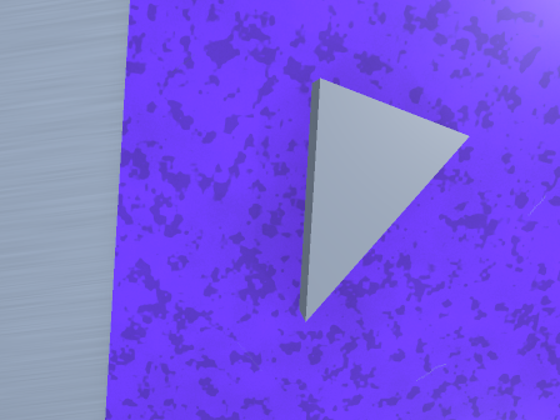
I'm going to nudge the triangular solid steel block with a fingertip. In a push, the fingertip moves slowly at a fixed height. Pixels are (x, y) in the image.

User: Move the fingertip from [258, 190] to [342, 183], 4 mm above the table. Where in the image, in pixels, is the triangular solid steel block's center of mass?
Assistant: [357, 182]

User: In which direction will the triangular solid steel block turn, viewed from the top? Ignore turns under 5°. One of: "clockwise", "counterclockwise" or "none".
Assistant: none
